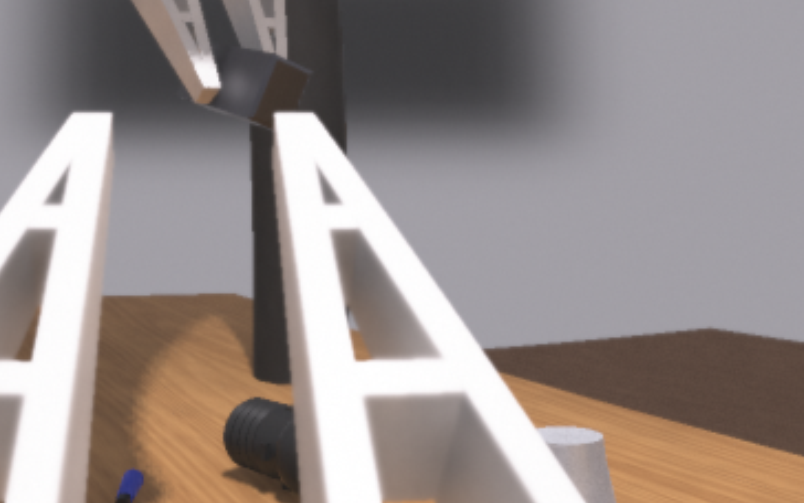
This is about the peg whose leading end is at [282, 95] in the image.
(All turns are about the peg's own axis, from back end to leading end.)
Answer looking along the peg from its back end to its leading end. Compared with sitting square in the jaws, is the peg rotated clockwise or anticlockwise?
anticlockwise
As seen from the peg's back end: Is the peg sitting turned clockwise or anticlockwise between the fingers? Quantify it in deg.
20° anticlockwise
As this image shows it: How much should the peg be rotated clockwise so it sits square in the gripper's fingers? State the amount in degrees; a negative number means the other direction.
-20
